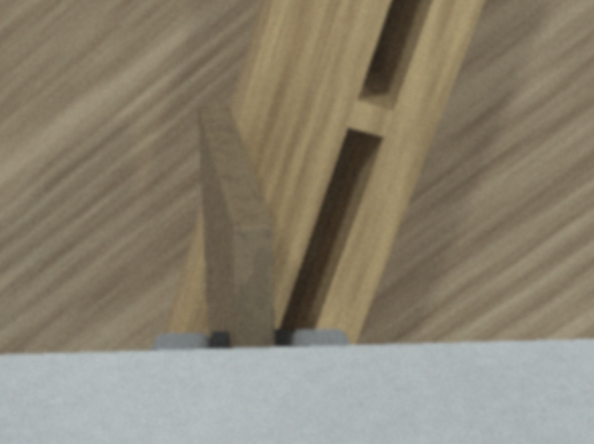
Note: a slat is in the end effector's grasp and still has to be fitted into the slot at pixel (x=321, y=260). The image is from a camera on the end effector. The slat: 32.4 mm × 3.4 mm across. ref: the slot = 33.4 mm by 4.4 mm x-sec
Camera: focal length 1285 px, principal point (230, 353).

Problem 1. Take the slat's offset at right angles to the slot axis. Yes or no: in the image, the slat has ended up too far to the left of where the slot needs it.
Yes

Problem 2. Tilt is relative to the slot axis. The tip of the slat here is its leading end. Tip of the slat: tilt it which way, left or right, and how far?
7° to the right

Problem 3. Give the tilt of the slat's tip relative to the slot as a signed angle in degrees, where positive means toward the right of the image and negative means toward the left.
-7°

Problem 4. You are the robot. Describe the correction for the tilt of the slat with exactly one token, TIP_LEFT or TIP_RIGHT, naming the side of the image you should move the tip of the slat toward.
TIP_RIGHT

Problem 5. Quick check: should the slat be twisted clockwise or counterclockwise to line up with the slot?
clockwise

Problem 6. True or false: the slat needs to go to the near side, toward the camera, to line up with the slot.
False

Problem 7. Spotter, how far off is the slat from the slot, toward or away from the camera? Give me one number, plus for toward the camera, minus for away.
+4.9 mm
